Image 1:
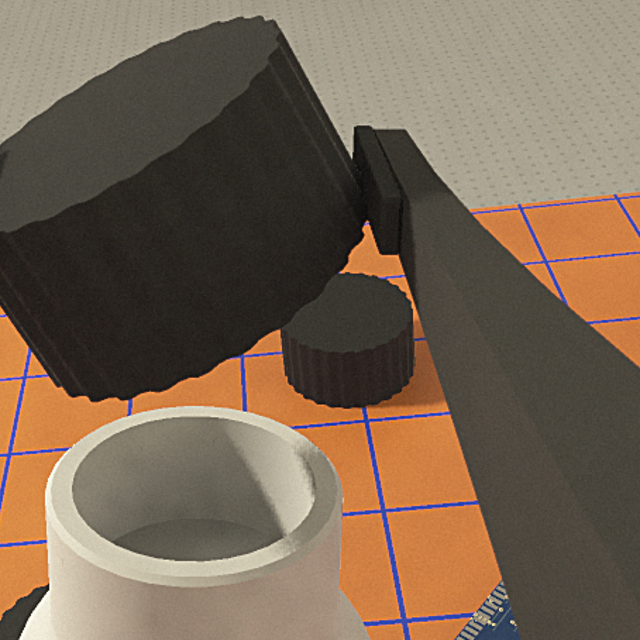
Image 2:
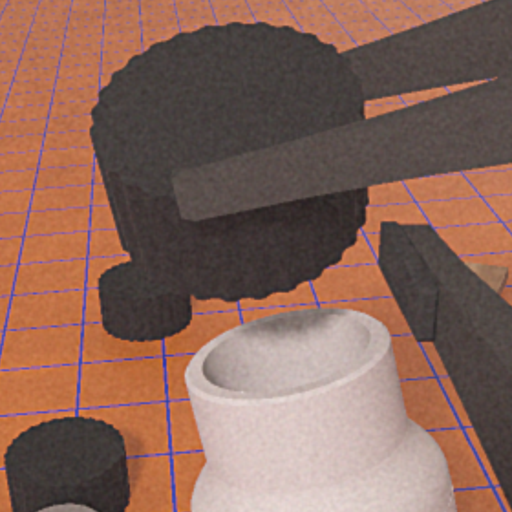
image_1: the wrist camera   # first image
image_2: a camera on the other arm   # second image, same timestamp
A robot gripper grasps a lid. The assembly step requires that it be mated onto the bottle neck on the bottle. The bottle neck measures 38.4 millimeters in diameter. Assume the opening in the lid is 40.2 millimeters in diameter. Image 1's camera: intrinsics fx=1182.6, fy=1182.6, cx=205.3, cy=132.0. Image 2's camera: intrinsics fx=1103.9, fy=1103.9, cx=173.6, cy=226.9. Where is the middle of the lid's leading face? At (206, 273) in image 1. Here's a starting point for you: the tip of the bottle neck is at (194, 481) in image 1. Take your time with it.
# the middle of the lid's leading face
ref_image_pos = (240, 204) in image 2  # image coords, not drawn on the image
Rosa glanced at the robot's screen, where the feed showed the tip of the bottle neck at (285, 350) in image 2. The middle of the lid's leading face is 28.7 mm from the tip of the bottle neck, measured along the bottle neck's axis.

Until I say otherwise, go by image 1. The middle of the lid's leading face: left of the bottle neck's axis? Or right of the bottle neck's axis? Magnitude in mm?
2 mm right

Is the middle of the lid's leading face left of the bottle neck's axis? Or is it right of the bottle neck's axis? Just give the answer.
Right

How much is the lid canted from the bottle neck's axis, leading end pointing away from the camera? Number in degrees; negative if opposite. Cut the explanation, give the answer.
3

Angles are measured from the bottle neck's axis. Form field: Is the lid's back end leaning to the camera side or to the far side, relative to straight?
The back end leans 3° to the camera side.

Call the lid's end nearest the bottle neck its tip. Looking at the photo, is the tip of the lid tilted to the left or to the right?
To the right.
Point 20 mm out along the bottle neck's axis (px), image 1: (193, 343)
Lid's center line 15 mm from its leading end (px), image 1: (145, 175)
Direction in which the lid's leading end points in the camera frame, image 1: [0.48, 0.82, 0.31]
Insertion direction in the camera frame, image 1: [0.00, 0.95, 0.31]
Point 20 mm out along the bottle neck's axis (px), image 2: (261, 250)
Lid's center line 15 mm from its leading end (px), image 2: (230, 142)
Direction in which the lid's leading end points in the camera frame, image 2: [0.16, 0.68, 0.71]
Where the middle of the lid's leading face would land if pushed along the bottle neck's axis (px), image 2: (275, 349)
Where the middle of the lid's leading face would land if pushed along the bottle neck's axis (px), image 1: (205, 474)

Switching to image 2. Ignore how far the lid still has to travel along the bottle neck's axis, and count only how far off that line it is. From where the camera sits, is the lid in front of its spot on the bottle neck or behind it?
behind
